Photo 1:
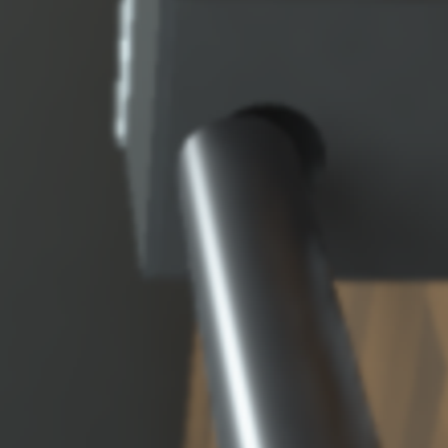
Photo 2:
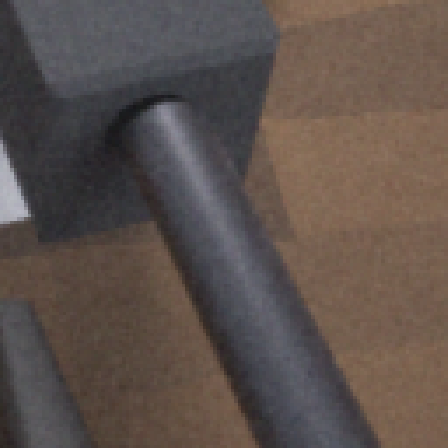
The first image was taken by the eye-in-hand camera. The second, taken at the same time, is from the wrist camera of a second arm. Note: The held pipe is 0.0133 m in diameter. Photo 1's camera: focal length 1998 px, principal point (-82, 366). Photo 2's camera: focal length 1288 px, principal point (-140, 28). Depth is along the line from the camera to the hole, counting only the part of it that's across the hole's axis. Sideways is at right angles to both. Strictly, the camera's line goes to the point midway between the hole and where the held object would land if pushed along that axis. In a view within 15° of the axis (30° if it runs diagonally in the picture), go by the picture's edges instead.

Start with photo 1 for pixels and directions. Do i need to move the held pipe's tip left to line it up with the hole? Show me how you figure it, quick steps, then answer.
Tip at (238, 172), hole at (264, 160)
Gap along the axis ≈ 4.3 mm
Pushed straight in, it lands at (234, 156)
Its miss has a component of 28.1 px left
Scale that way ≈ 9.18 px/mm
Offset = 28.1 / 9.18 = 3.1 mm
Final answer: No
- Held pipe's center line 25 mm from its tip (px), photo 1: (260, 274)
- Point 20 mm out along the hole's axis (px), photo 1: (286, 237)
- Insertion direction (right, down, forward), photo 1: [0.04, -0.48, 0.87]
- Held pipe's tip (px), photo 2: (163, 131)
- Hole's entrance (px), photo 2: (148, 124)
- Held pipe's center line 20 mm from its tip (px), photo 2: (218, 242)
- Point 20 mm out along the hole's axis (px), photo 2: (200, 232)
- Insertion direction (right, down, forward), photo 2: [-0.21, -0.71, 0.67]
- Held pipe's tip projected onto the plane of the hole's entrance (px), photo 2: (152, 109)
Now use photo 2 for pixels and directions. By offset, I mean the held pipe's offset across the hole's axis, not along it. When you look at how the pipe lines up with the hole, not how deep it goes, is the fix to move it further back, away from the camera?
Yes
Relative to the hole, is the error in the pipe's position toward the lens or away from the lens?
Toward the lens
